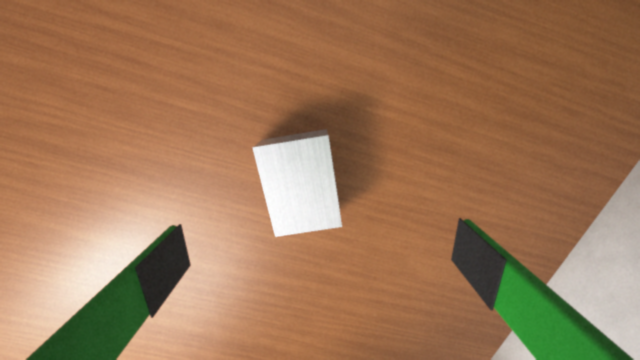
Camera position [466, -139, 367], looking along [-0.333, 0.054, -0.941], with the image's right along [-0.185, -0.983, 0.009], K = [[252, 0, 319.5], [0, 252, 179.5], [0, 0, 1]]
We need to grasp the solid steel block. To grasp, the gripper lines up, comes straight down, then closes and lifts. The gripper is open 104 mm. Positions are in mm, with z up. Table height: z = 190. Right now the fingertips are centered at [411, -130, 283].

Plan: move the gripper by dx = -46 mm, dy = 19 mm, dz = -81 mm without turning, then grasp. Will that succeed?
No
